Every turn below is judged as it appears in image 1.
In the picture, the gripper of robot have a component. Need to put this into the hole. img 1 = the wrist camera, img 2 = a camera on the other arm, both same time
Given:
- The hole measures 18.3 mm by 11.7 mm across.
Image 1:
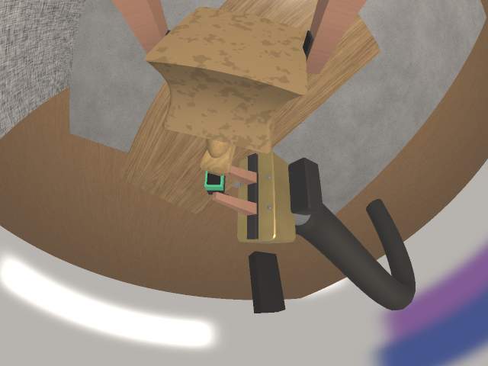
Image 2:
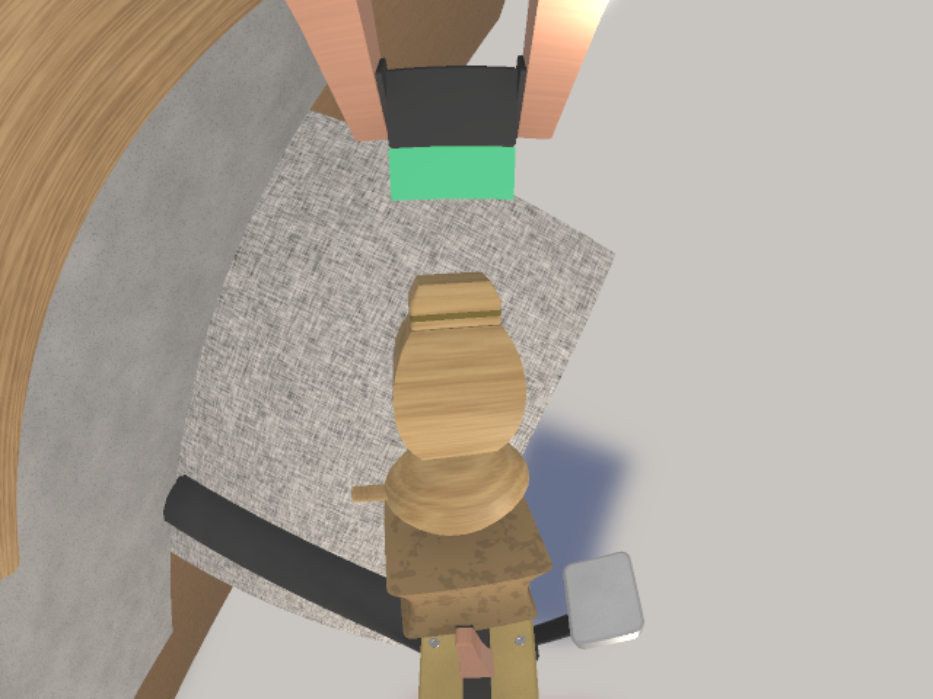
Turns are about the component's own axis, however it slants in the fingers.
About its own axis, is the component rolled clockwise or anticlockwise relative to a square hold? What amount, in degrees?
Clockwise, 10.3°
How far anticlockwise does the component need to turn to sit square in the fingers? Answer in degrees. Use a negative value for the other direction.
10.3
